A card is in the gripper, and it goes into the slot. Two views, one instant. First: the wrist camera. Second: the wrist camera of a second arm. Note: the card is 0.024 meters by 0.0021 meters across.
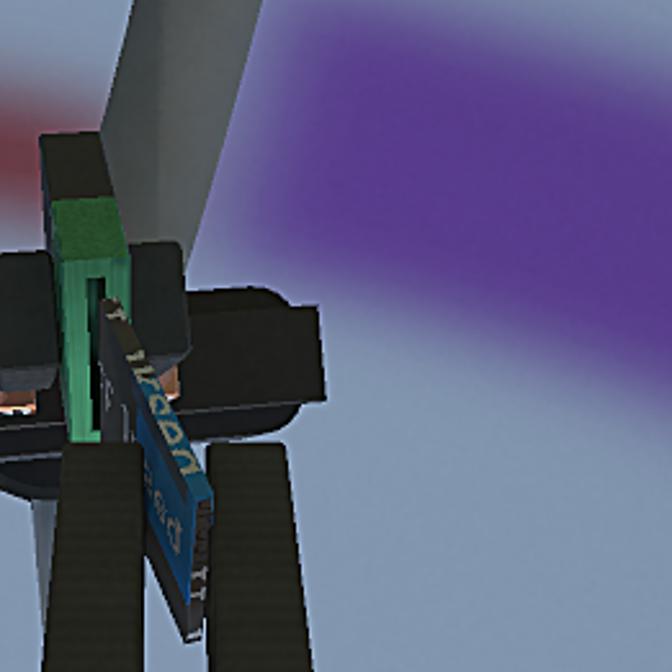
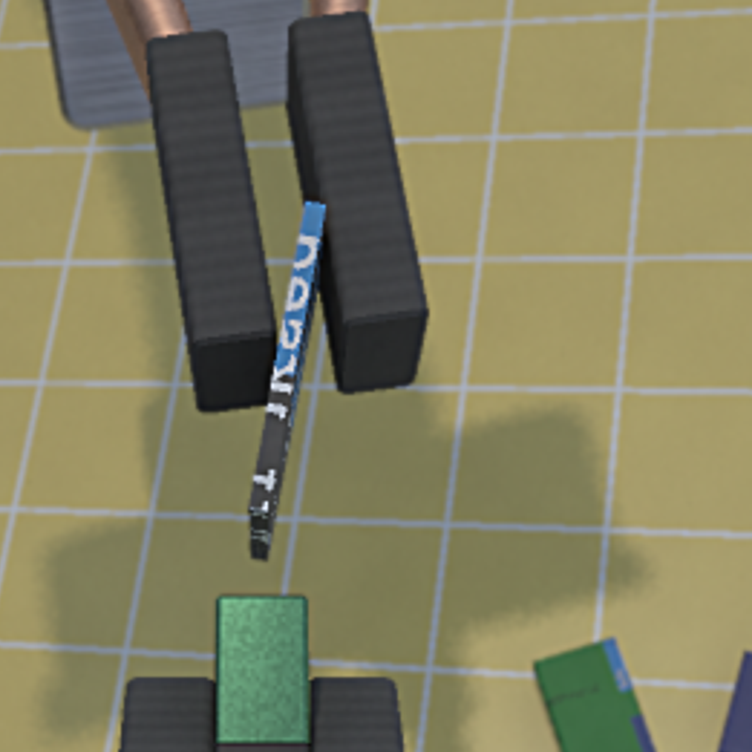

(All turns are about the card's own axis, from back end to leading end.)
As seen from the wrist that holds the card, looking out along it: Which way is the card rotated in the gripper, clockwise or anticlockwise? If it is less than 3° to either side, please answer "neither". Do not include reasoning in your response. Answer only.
neither
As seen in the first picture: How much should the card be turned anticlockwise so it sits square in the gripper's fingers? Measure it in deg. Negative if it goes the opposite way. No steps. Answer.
1.8
